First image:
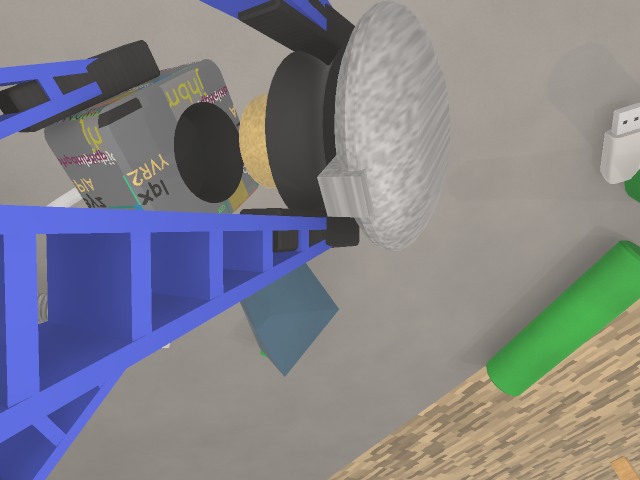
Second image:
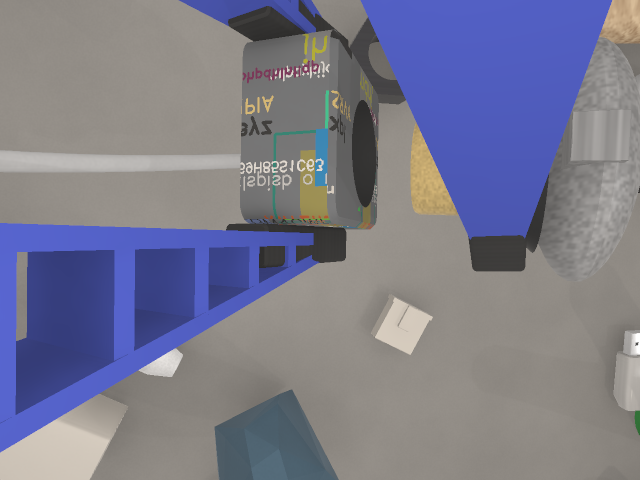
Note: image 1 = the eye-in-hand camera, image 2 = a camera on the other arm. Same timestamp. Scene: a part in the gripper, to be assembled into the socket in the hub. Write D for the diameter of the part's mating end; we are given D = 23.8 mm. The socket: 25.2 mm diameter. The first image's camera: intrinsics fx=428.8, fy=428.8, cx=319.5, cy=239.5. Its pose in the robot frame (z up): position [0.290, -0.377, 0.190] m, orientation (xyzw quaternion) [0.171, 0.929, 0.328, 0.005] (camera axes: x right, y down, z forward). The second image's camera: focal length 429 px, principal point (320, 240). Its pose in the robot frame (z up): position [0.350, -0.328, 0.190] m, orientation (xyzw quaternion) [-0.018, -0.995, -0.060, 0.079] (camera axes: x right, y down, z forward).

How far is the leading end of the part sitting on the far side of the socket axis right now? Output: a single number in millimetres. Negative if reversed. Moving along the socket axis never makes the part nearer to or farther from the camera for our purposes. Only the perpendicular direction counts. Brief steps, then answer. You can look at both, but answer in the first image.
The first image: tip at (267, 142), socket at (212, 153)
The second image: tip at (417, 166), socket at (365, 154)
Let g be the gap along the axis, d the offset away from the first image's camera, and s the offset downward in the first image
s ≈ -1.2 mm
In the first image it looks 14.0 mm out along the axis: 0.74 g + 0.67 d = 14.0
In the second image it looks 12.8 mm out along the axis: 0.97 g + 0.19 d - 0.12 s = 12.8
Solving: g = 11.4 mm, d = 8.3 mm
Answer: 8.3
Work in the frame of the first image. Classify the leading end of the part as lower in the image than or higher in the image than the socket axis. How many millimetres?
1.2 mm higher
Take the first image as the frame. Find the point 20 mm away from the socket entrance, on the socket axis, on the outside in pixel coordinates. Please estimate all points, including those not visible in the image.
(277, 146)
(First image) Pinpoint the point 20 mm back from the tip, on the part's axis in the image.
(337, 137)
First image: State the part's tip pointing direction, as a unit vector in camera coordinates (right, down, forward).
[-0.88, -0.05, 0.47]
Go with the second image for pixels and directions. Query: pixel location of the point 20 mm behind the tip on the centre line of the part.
(504, 165)
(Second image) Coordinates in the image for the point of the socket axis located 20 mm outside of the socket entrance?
(452, 150)
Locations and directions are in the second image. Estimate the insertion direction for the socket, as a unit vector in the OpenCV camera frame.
[-0.94, -0.02, 0.33]
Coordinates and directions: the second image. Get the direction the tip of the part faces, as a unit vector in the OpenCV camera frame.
[-0.94, -0.05, 0.34]
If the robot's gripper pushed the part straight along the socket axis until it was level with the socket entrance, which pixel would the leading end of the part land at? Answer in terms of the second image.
(372, 168)
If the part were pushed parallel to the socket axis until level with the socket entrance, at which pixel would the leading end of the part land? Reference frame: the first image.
(232, 146)
